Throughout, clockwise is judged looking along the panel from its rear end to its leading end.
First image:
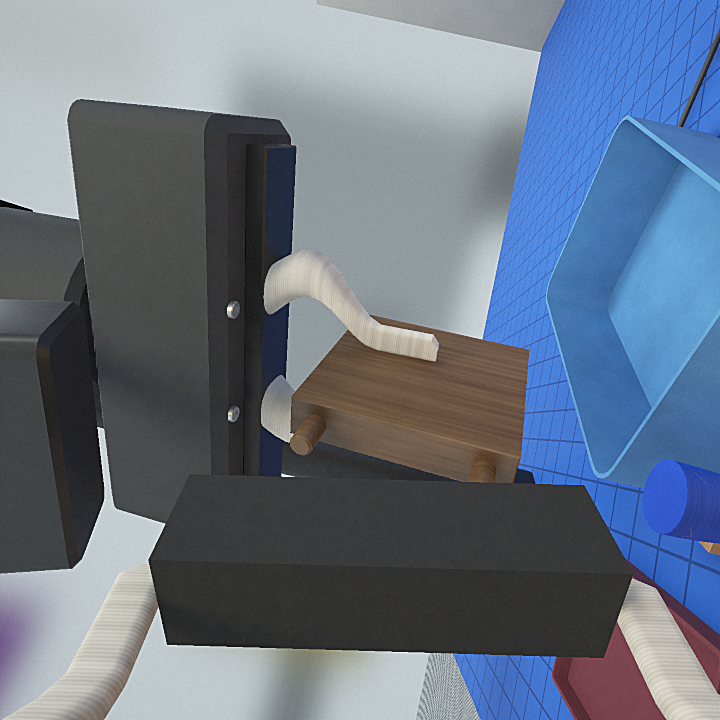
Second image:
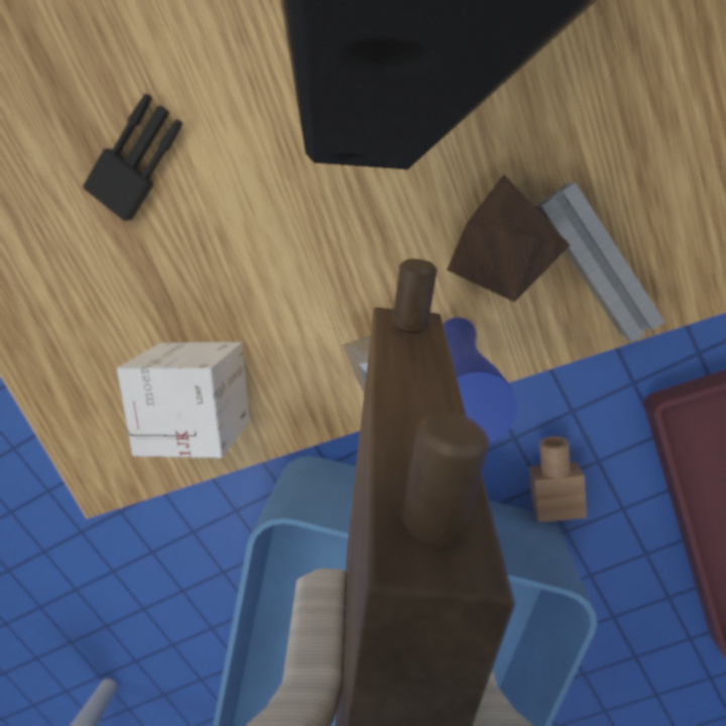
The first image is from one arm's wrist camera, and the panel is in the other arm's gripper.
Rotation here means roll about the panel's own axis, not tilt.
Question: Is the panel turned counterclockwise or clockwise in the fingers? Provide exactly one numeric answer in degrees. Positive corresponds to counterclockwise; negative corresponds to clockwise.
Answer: 1
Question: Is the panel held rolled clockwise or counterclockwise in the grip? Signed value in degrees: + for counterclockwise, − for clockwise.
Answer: 1
